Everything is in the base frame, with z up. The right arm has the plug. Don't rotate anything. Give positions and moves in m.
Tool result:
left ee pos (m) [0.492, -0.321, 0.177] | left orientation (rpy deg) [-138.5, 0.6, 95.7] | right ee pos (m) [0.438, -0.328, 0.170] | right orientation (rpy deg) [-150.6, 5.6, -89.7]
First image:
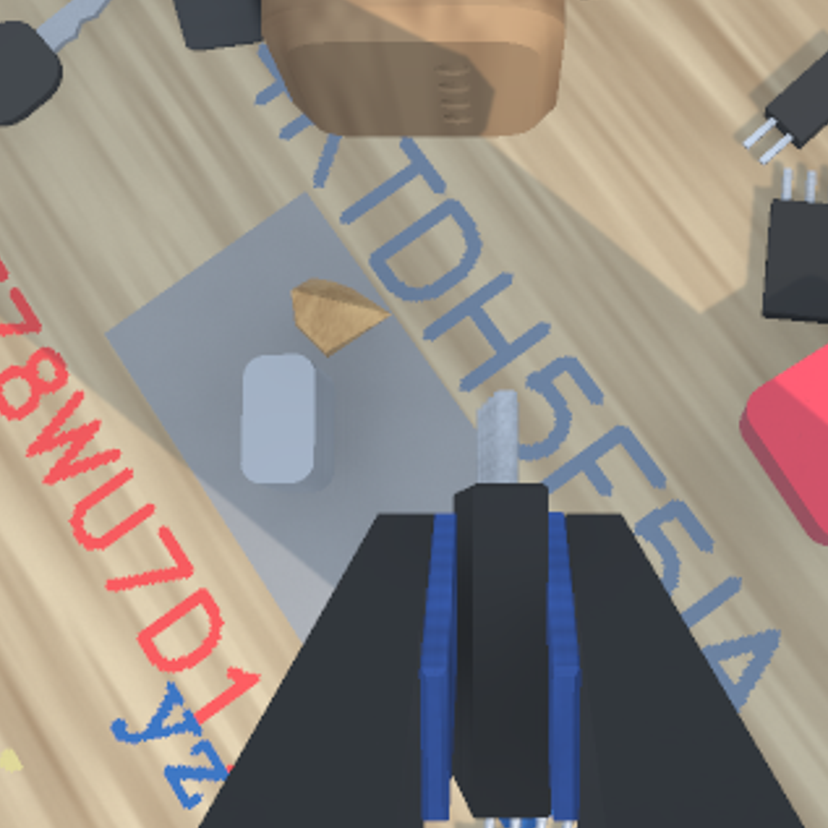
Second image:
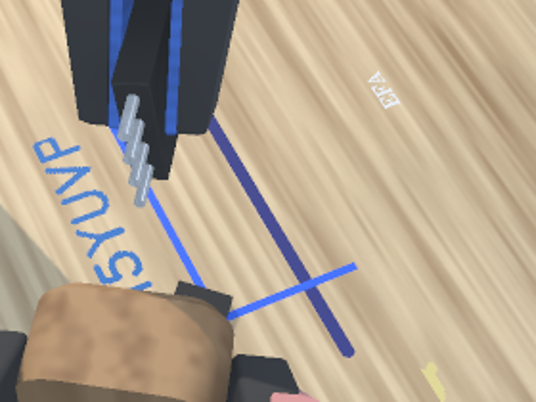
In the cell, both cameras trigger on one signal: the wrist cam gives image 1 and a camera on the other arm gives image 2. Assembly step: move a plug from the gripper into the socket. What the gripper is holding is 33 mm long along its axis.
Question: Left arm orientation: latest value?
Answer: [-138.5, 0.6, 95.7]
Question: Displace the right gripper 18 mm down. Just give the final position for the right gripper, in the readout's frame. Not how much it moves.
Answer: [0.438, -0.328, 0.152]
